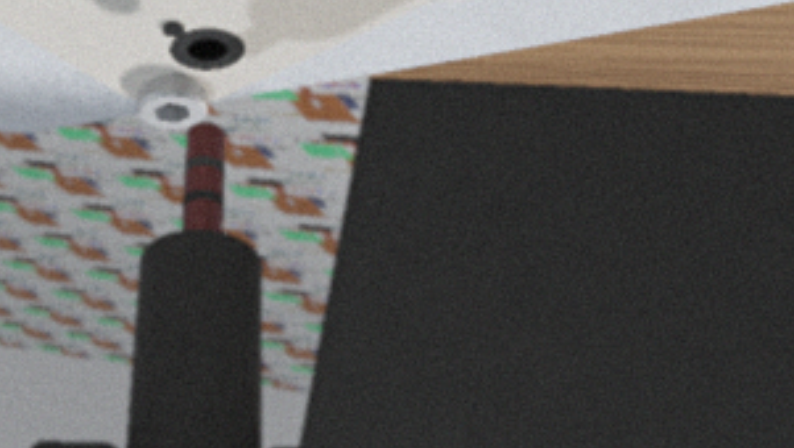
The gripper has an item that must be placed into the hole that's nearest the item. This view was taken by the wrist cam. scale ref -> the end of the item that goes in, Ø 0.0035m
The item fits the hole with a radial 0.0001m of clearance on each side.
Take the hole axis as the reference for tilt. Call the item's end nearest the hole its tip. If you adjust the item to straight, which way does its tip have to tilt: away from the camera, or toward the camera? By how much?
Toward the camera, 8 degrees

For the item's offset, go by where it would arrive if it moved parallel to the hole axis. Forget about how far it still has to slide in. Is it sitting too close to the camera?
No

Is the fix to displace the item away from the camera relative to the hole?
No

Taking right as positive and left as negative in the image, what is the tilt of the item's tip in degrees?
3°

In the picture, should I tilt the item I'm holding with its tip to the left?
Yes

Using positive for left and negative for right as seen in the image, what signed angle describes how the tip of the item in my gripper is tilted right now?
-3°
